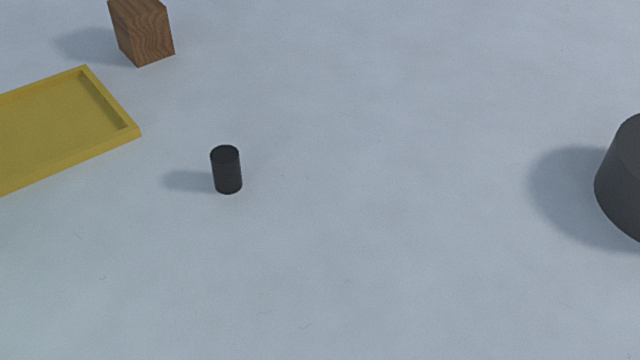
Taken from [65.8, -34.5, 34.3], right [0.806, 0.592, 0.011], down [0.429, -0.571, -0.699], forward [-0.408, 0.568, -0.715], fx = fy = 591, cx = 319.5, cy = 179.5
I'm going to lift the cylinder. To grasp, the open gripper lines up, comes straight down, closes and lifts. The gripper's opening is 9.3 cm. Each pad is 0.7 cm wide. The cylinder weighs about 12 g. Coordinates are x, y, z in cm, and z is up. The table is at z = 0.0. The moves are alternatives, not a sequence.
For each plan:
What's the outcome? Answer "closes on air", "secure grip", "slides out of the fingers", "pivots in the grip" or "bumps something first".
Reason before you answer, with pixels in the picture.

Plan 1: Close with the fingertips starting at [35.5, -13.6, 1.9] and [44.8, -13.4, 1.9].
Open fingertips: [164, 152] and [255, 201]
Their height above the table: 1.9 cm
Way in: clear.
The fingers overlap it by 1.4 cm from their tips.
They meet a corner or a slope.
That's too steep for friction to hold.
Answer: slides out of the fingers

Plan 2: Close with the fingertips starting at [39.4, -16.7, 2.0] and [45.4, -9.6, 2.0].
Open fingertips: [169, 194] and [292, 175]
Their height above the table: 2.0 cm
Way in: clear.
Between the pads: nothing. They close 0.6 cm to the side of it.
Answer: closes on air

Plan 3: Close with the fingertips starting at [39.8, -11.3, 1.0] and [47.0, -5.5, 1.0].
Open fingertips: [225, 165] and [340, 163]
Their height above the table: 1.0 cm
Way in: a finger hits the cylinder at [217, 147].
Answer: bumps something first

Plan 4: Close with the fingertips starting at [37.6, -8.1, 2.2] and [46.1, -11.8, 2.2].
Open fingertips: [230, 123] and [282, 194]
Their height above the table: 2.2 cm
Way in: clear.
Between the pads: nothing. They close 0.9 cm to the side of it.
Answer: closes on air
